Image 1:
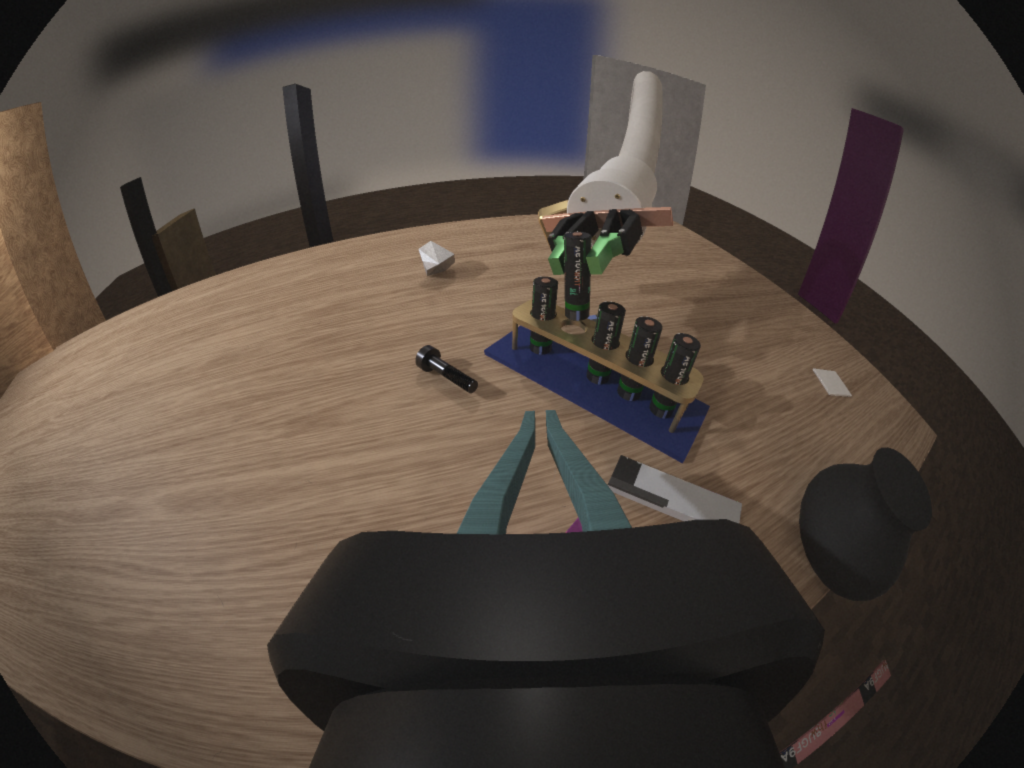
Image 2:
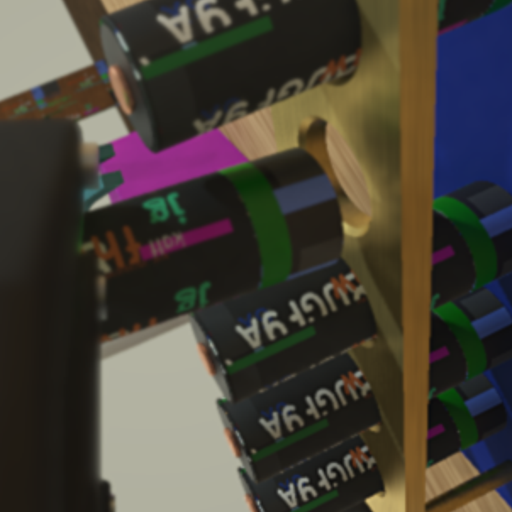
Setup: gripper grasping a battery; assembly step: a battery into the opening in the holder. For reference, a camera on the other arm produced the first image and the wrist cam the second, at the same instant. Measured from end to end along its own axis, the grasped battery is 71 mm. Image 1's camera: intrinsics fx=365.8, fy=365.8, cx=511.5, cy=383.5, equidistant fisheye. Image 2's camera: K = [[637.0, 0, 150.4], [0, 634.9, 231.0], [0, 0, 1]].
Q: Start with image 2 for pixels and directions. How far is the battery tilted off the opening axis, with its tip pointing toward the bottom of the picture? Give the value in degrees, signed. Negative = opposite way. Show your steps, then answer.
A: Tip at (311, 205)
30 mm back along its center line: (146, 259)
If it were straight, that would be at (151, 276)
The difference has a component of 17.3 px toward the top of the picture
At about 6.1 px/mm, that's 17.3 / 6.1 = 2.8 mm
Its back end leans asin(2.8 / 30) = 5° that way, so its tip points toward the bottom of the picture
Answer: 5
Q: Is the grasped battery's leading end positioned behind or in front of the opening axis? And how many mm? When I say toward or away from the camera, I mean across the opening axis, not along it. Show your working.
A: Image 2: tip at (311, 205), opening at (331, 176)
Image 1: tip at (577, 314), opening at (573, 326)
Let g be the gap along the axis, d the offset away from image 2's camera, and s the offset downward in image 2
s ≈ 3.2 mm
In image 2 it looks 4.9 mm out along the axis: 0.92 g + 0.39 d - 0.01 s = 4.9
In image 1 it looks 10.2 mm out along the axis: 0.84 g - 0.53 d + 0.12 s = 10.2
Solving: g = 7.9 mm, d = -6.0 mm
Answer: 6.0 mm in front
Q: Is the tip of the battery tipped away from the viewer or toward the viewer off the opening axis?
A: Away
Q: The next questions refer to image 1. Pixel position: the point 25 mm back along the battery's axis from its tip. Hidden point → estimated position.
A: (577, 288)
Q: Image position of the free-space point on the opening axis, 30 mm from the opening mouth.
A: (577, 295)
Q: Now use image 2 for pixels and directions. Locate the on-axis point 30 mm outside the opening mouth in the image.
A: (182, 242)
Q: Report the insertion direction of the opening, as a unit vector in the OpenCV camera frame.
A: [0.91, -0.40, 0.12]
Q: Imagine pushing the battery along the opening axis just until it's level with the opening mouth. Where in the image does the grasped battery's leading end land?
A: (352, 187)
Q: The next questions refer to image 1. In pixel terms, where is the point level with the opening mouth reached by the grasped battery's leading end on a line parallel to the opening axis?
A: (576, 322)
